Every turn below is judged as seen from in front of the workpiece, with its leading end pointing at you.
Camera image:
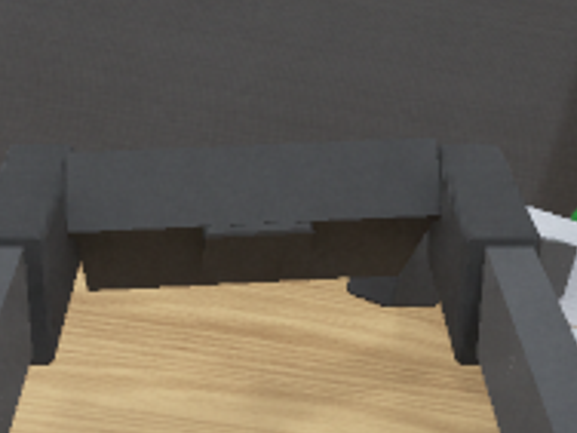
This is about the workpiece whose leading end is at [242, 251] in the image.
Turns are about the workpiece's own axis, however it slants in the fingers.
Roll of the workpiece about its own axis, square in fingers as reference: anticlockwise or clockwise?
Clockwise
